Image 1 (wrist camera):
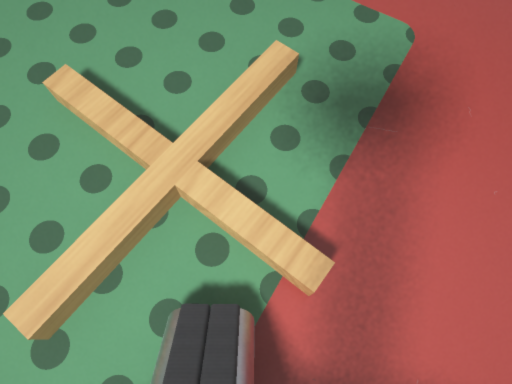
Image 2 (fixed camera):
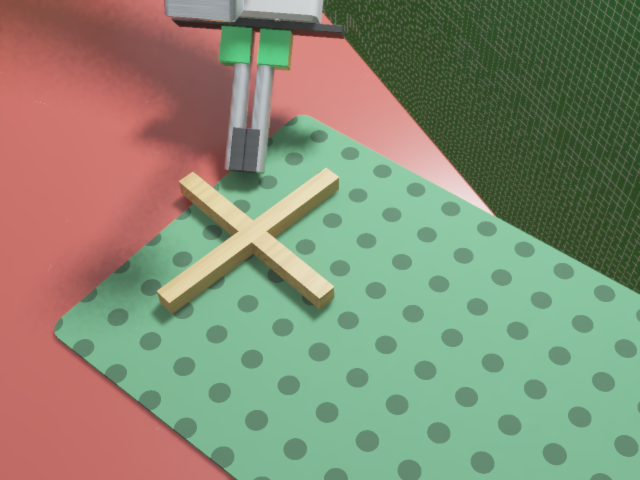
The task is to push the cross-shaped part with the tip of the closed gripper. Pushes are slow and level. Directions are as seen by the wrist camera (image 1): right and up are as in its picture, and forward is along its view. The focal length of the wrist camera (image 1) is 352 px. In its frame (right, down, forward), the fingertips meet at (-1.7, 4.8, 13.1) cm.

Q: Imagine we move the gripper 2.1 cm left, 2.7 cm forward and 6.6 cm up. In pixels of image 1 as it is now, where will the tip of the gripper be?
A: (172, 151)

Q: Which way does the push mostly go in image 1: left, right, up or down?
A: up

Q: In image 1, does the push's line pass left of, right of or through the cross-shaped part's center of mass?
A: Through it

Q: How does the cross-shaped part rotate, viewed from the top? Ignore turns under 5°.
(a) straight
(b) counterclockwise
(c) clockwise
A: a
